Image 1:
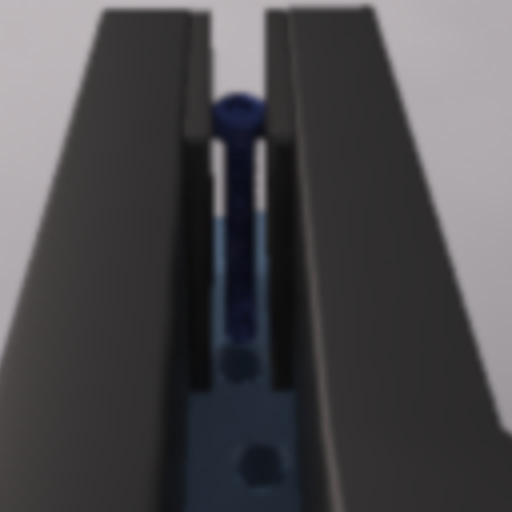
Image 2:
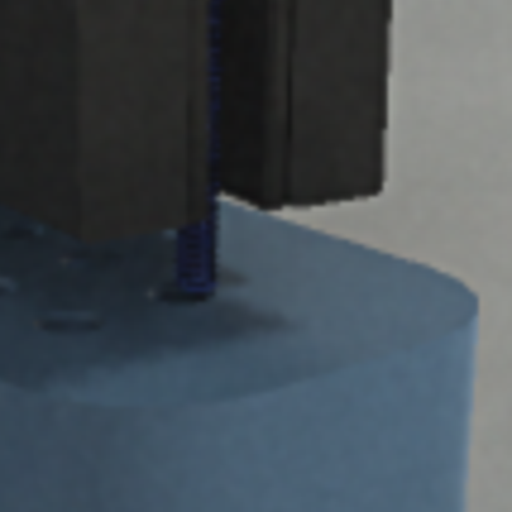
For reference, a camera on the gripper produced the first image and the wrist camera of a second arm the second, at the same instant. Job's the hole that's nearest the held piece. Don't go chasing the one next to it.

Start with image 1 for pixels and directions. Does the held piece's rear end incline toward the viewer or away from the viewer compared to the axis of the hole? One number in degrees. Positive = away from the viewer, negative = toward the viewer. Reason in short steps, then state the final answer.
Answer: Tip at x=240, y=331
20 mm back along its center line: x=239, y=134
If it were straight, that would be at x=239, y=134
The difference has a component of 0.0 px toward the viewer
At about 7.93 px/mm, that's 0.0 / 7.93 = 0.0 mm
Its rear end leans asin(0.0 / 20) = 0° that way
So: 0
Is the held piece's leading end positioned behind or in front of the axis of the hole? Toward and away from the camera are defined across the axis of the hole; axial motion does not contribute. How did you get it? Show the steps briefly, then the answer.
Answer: Image 1: tip at x=240, y=331, hole at x=240, y=360
Image 2: tip at x=196, y=285, hole at x=181, y=292
Let g be the gap along the axis, d the offset away from image 1's camera, and s the offset to the right in image 1
s ≈ 0.1 mm
In image 1 it looks 2.2 mm out along the axis: 0.69 g + 0.72 d = 2.2
In image 2 it looks 0.5 mm out along the axis: 0.95 g - 0.27 d - 0.16 s = 0.5
Solving: g = 1.1 mm, d = 2.0 mm
So: Behind
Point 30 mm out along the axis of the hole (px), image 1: x=237, y=52
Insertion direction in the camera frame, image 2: [-0.02, 0.91, 0.41]
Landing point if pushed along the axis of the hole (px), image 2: x=195, y=300
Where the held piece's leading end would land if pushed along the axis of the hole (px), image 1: x=241, y=341
